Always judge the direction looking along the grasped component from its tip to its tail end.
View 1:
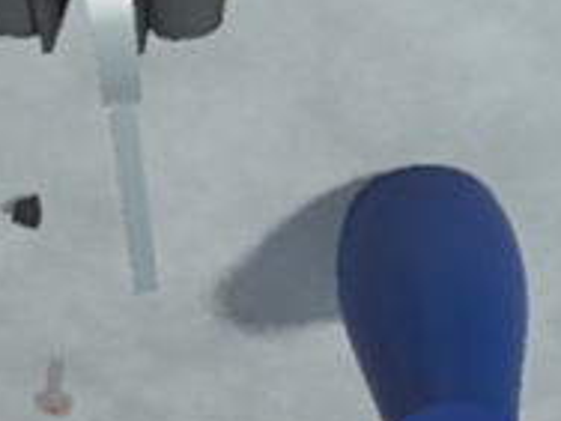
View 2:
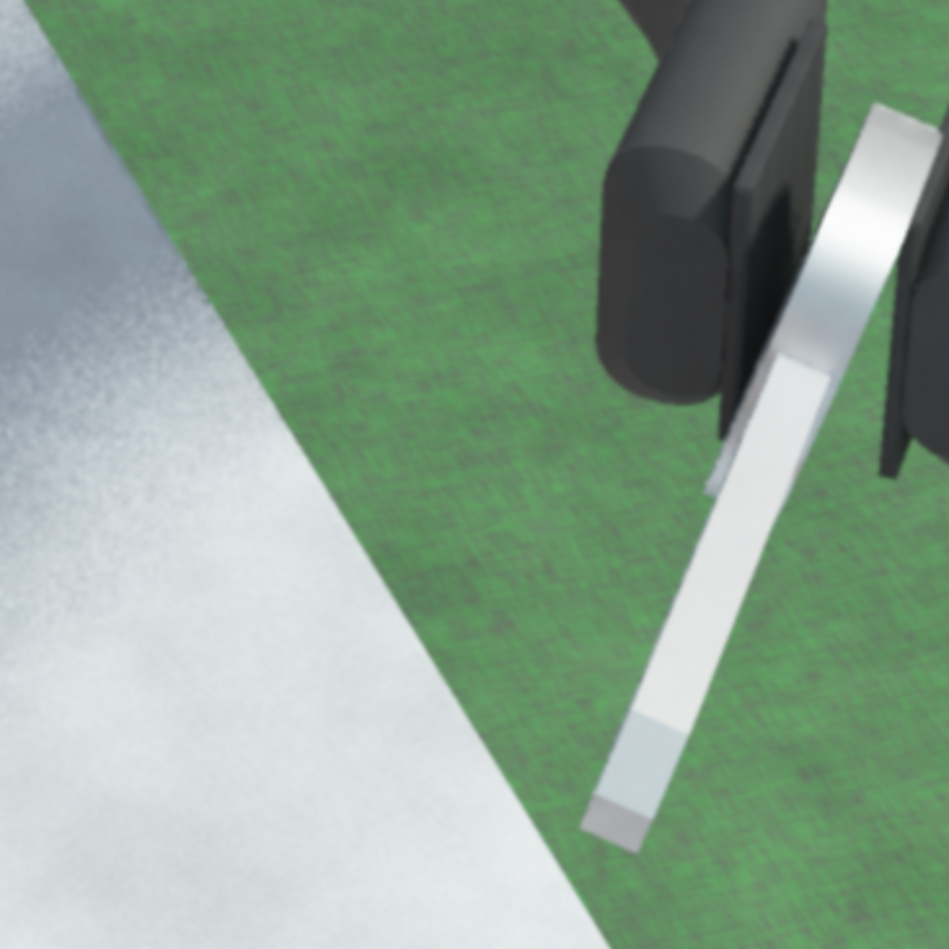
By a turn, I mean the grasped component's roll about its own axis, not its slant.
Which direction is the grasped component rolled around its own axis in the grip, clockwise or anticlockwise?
Clockwise
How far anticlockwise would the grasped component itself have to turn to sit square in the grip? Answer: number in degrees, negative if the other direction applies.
15
